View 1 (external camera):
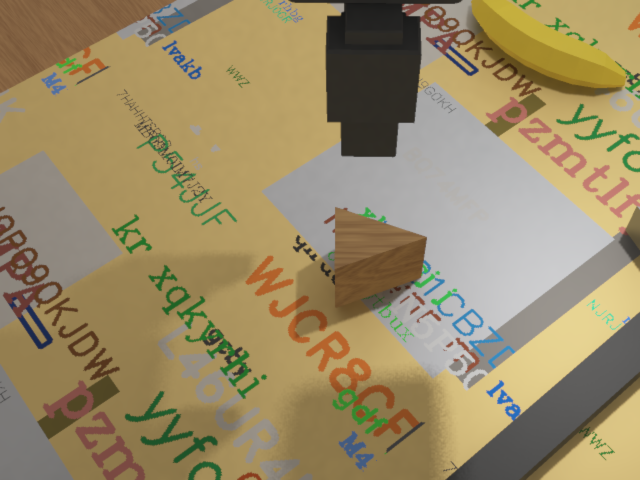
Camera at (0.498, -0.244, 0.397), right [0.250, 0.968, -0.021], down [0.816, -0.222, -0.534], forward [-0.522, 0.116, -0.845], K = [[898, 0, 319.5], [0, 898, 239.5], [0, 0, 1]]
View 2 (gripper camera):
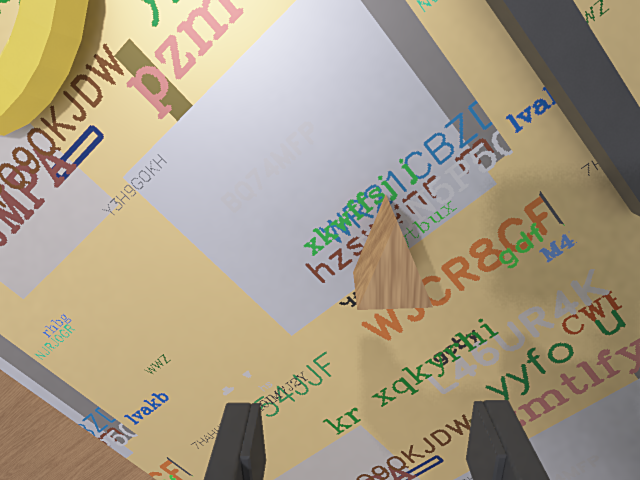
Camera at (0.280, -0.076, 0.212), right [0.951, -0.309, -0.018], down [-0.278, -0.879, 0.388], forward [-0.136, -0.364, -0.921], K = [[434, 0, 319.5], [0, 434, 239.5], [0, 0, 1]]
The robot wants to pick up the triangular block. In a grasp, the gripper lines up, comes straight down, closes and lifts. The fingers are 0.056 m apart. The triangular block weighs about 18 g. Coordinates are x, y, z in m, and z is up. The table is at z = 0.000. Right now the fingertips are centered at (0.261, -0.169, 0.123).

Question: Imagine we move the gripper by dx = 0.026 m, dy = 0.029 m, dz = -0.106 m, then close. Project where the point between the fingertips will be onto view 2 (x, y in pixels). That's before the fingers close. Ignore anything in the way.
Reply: (384, 194)

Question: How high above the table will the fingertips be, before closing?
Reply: 0.017 m

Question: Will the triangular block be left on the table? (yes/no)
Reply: no

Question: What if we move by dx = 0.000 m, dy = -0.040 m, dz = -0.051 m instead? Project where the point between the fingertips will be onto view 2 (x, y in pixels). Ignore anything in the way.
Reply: (381, 402)

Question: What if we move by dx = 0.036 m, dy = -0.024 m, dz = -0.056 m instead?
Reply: (457, 342)

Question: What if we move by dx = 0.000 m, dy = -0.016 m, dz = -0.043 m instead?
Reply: (368, 371)
